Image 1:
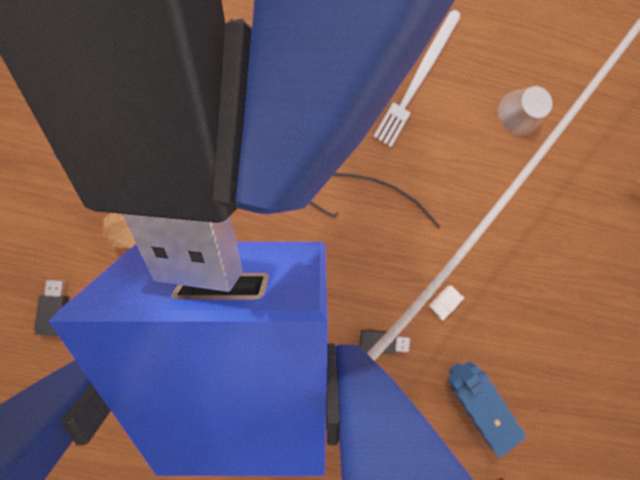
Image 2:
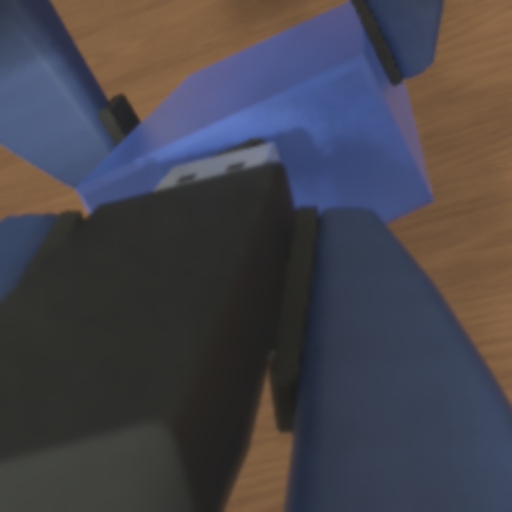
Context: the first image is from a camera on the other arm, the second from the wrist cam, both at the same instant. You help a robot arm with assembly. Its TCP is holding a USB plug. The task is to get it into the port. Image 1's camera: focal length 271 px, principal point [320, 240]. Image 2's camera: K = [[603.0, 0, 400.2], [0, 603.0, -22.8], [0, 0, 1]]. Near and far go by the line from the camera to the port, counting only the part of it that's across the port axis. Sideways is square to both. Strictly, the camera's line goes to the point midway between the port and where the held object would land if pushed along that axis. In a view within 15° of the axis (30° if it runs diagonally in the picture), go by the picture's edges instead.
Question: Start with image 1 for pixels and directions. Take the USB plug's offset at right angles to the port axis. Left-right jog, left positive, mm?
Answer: -2.8 mm

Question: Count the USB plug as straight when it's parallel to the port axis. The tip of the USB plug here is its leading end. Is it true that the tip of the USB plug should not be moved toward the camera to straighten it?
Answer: No

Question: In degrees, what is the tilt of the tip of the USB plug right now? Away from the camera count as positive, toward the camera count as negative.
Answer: +2.8°

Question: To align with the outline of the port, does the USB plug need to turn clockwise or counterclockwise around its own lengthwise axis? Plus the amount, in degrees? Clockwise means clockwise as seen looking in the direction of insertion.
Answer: 11.6° counterclockwise

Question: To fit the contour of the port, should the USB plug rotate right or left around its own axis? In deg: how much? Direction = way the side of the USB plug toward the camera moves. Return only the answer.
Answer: 11.6° right

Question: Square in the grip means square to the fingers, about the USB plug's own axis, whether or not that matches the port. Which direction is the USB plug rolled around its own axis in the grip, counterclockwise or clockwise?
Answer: counterclockwise
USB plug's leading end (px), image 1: [199, 276]
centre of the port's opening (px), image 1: [222, 285]
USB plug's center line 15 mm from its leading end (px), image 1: [165, 179]
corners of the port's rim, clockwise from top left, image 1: [189, 276], [264, 276], [258, 295], [175, 295]
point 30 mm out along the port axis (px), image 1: [168, 53]
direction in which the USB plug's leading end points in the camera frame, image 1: [0.02, 0.83, 0.55]
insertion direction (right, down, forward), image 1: [0.00, 0.87, 0.50]
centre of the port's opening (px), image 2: [220, 180]
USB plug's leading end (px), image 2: [228, 172]
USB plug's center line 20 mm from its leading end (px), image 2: [173, 263]
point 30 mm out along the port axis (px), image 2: [122, 370]
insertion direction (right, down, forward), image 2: [-0.06, -0.12, 0.99]
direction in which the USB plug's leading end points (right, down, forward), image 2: [-0.05, -0.05, 1.00]
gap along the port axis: 2.7 mm
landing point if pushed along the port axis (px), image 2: [233, 162]
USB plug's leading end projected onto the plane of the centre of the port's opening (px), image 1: [203, 291]

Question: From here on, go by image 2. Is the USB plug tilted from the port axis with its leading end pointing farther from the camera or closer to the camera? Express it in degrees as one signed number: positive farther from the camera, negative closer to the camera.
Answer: 3.0

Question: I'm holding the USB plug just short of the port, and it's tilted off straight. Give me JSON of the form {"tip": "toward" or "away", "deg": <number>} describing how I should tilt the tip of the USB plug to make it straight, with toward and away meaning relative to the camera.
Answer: {"tip": "toward", "deg": 3.0}
